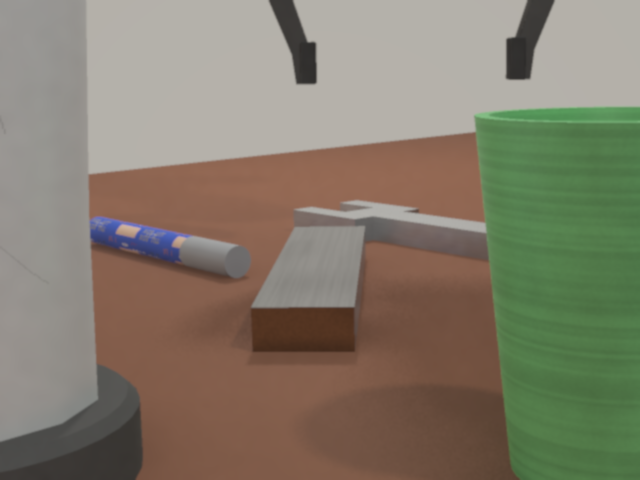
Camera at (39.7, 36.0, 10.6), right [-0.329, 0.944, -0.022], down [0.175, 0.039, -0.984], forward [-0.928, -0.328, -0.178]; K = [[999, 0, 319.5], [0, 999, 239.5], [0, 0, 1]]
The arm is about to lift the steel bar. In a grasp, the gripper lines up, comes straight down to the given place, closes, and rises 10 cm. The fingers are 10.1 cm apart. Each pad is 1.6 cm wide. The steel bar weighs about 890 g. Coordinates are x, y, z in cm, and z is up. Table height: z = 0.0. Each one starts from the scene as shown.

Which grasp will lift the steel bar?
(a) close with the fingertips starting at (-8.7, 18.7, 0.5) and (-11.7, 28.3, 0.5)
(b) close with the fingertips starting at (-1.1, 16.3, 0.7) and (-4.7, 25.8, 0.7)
(b)
